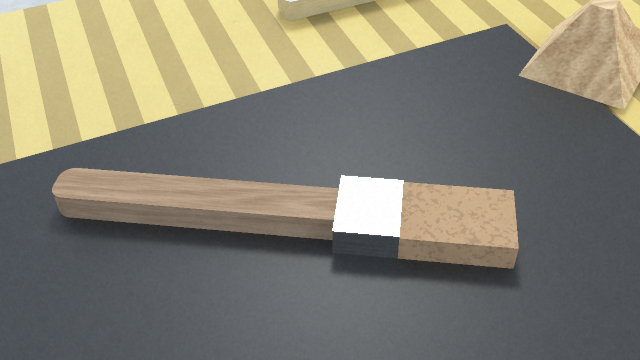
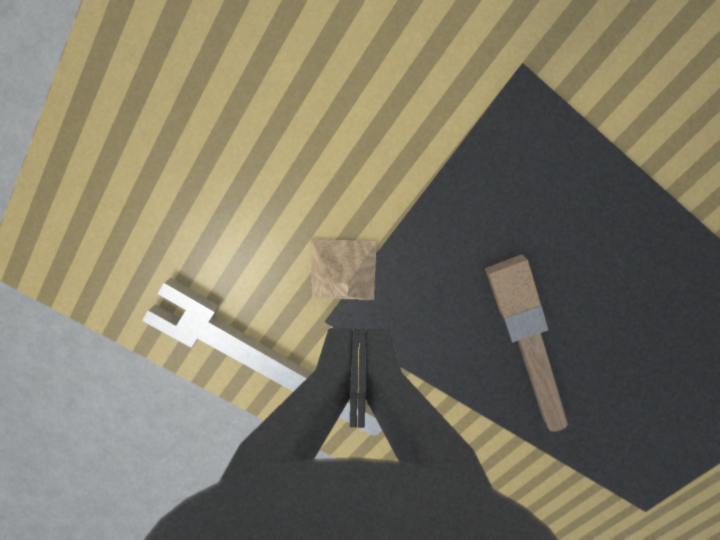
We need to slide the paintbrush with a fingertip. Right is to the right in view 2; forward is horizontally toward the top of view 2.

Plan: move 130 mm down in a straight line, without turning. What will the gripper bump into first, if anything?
Nothing
